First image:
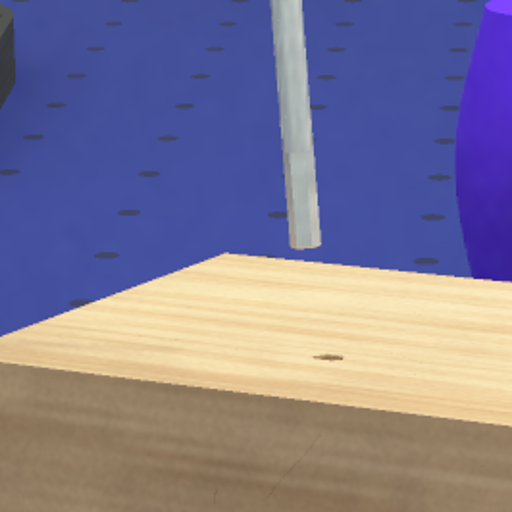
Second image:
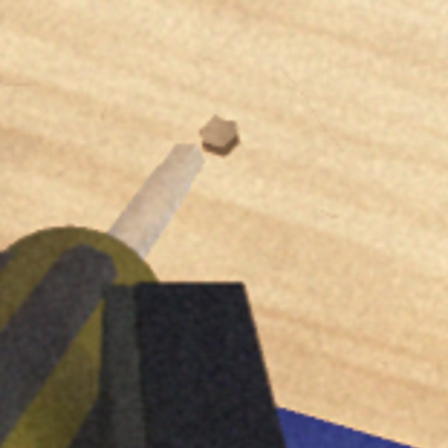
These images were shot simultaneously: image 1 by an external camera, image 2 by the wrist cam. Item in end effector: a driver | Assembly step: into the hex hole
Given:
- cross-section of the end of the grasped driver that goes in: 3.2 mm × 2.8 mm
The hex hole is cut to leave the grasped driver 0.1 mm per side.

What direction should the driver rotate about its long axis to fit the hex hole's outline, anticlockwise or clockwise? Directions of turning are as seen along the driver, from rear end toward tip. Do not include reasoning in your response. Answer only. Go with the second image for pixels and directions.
clockwise

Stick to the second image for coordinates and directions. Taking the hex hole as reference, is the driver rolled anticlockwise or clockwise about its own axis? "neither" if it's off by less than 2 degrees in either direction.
anticlockwise

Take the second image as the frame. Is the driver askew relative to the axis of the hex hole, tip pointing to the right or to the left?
right

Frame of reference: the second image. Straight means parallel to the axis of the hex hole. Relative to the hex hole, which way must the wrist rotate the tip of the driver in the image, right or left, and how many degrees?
Left, 8 degrees

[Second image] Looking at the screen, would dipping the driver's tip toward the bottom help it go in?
No

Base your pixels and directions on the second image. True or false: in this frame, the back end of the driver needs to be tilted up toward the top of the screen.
False

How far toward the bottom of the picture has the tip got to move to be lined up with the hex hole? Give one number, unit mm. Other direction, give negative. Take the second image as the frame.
0
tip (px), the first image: (305, 247)
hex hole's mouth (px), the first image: (328, 356)
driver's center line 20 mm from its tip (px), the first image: (290, 54)
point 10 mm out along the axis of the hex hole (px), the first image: (333, 262)
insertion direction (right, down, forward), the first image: [-0.02, 0.97, 0.26]
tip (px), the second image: (186, 160)
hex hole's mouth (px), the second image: (219, 137)
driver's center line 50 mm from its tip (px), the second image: (93, 291)
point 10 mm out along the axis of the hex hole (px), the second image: (222, 162)
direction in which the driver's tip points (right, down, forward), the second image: [0.20, -0.29, 0.94]
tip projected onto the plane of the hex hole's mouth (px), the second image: (183, 131)
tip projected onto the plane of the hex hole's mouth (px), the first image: (300, 354)

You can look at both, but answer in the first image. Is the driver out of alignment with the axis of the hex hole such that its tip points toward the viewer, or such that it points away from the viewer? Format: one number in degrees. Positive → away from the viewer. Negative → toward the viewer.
-3
